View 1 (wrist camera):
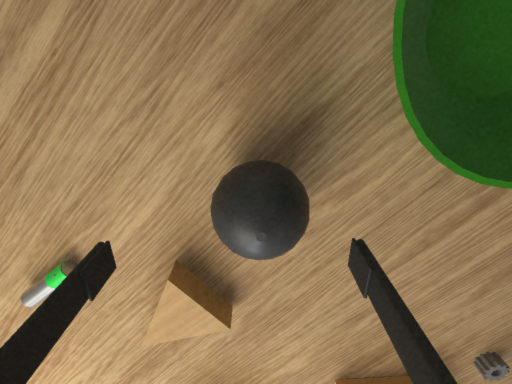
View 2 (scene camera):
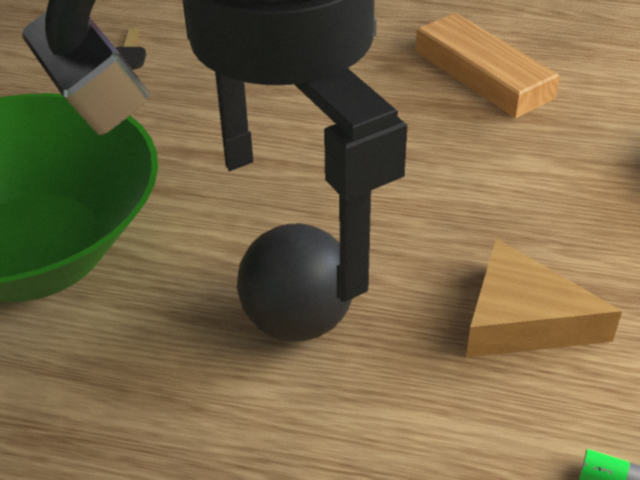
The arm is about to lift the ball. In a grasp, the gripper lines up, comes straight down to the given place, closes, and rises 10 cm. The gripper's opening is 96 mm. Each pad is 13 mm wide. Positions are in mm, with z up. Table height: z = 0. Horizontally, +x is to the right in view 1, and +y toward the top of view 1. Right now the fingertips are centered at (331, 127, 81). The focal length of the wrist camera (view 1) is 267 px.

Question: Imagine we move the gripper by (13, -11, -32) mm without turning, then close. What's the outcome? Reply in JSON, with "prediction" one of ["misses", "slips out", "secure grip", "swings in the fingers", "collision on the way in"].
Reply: {"prediction": "slips out"}

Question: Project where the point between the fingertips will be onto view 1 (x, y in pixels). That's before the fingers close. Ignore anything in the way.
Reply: (261, 232)

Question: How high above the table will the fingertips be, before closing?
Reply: 49 mm
